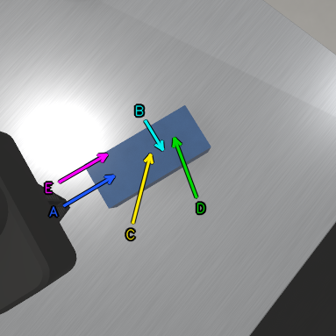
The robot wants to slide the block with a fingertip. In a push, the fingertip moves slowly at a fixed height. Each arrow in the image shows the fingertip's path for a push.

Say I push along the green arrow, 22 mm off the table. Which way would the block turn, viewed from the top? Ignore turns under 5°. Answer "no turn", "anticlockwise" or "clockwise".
anticlockwise
